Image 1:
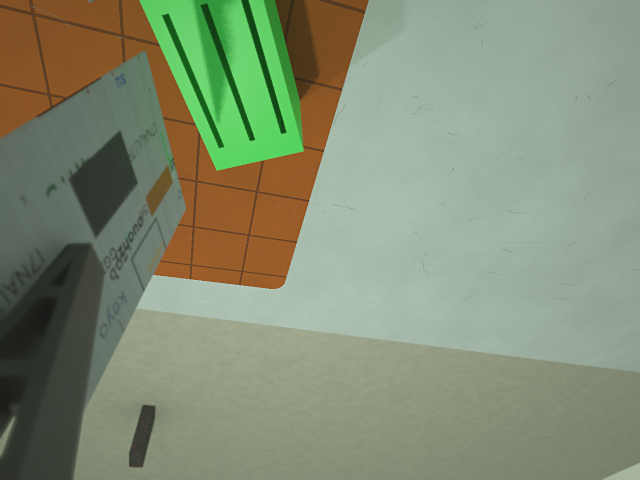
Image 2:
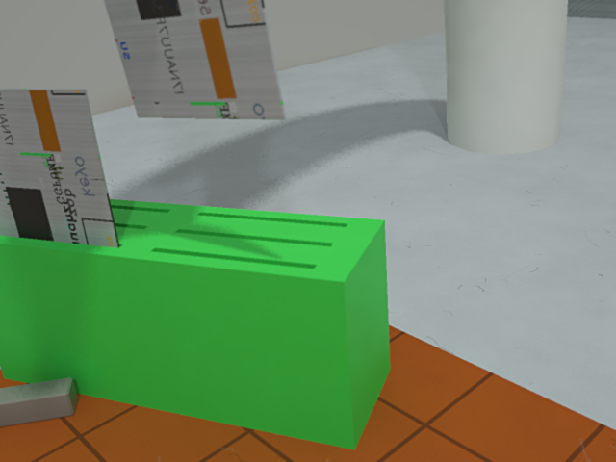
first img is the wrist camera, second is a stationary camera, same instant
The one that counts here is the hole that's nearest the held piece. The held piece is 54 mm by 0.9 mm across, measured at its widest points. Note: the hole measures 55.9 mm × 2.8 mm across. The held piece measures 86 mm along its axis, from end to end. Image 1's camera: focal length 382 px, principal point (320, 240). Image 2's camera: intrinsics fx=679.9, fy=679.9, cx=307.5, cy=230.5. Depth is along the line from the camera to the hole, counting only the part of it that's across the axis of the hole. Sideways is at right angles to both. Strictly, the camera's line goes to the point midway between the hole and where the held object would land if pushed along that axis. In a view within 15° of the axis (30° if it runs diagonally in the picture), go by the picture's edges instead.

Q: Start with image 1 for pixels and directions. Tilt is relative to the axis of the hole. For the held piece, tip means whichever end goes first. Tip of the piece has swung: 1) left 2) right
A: 2

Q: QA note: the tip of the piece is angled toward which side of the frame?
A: Right

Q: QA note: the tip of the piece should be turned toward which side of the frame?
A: Left

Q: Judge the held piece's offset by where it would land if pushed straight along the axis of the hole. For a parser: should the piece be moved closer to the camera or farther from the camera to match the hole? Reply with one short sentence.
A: It should be moved closer to the camera.

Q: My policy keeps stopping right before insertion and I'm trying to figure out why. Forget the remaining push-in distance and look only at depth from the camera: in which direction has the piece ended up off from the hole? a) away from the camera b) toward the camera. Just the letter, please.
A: a

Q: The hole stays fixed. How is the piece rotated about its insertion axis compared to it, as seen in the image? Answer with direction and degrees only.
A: clockwise 12 degrees

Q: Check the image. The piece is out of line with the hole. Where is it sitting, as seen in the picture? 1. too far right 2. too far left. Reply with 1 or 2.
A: 2
